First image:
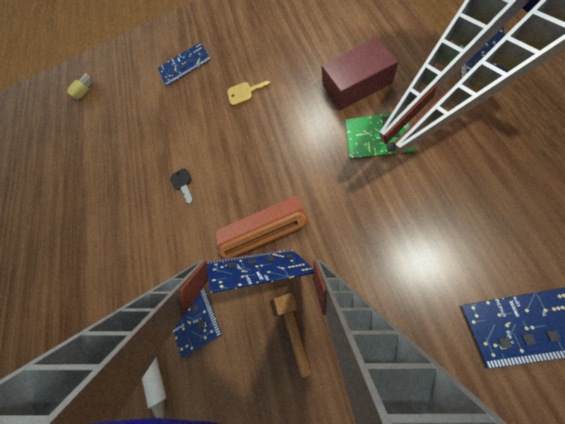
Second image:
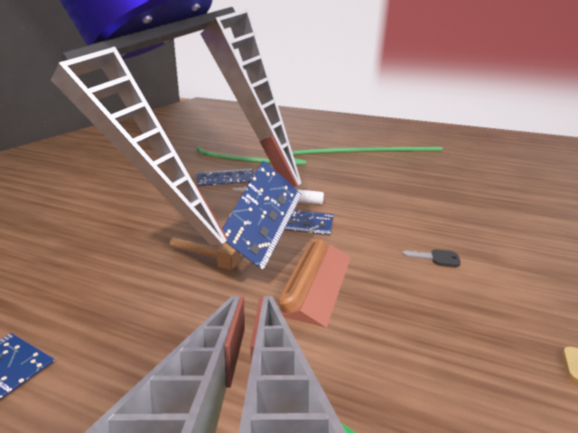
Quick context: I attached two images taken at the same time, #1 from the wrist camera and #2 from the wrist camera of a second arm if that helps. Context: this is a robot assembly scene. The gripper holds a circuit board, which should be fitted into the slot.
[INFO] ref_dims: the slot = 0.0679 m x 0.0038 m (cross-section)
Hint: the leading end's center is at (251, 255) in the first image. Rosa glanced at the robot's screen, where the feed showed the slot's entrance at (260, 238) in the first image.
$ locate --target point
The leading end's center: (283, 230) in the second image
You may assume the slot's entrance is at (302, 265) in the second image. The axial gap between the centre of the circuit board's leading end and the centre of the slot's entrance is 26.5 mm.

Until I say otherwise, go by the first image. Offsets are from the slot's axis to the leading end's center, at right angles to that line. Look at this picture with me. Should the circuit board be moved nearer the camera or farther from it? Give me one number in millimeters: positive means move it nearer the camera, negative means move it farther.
+7 mm
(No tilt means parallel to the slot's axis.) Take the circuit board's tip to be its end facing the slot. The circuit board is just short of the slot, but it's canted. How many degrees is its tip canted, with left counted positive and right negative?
+21.6°
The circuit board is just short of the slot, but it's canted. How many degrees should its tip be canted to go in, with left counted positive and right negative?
-21.6°
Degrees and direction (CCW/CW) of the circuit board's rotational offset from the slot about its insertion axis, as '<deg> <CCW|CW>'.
23.6 CW
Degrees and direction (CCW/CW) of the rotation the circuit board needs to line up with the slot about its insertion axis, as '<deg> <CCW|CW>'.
23.6 CCW
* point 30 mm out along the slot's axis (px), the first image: (257, 249)
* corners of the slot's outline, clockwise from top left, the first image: (223, 251), (296, 220), (298, 224), (225, 255)
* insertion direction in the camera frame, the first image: [0.00, -0.17, 0.99]
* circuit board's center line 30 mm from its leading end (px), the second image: (251, 204)
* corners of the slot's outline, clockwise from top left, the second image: (312, 242), (316, 241), (289, 292), (284, 294)
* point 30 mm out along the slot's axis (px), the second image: (282, 228)
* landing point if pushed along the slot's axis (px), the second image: (300, 261)
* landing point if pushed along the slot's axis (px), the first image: (255, 244)
